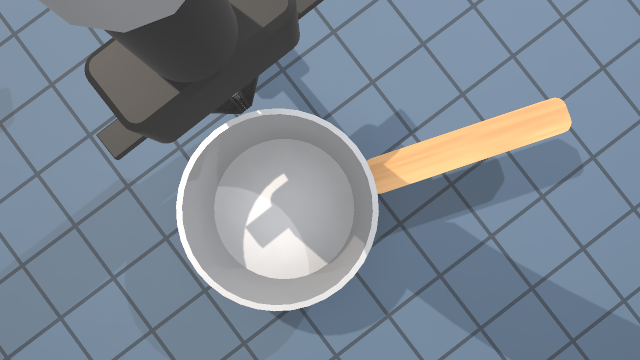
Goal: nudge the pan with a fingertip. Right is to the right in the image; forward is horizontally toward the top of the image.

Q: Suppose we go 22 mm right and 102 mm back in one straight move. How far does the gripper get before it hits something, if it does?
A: About 7 mm
